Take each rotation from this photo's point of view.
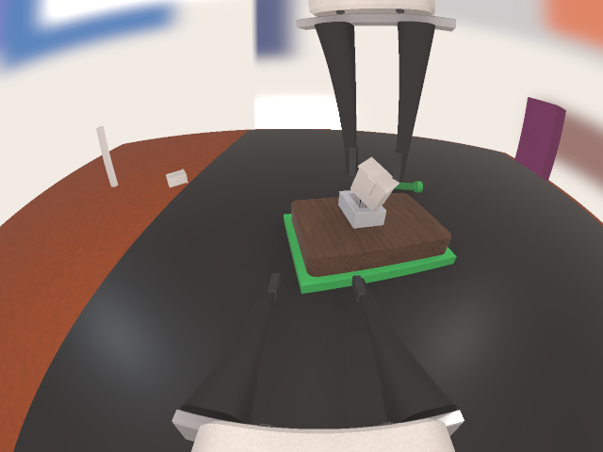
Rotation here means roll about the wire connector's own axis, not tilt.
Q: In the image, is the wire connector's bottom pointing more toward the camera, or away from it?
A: Away
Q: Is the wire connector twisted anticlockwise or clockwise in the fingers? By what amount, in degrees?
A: Clockwise, 31 degrees
